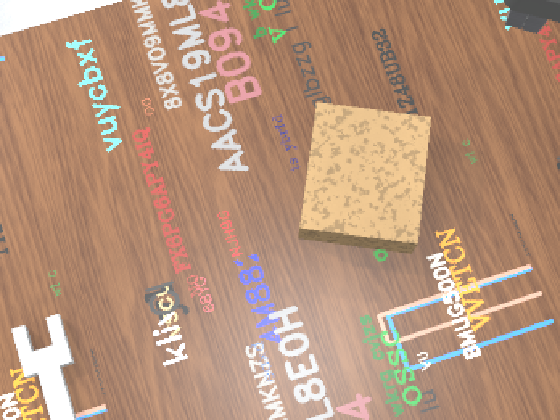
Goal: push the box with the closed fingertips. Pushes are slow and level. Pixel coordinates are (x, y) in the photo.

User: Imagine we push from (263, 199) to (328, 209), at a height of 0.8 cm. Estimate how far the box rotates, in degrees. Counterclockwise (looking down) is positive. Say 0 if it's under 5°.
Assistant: 14
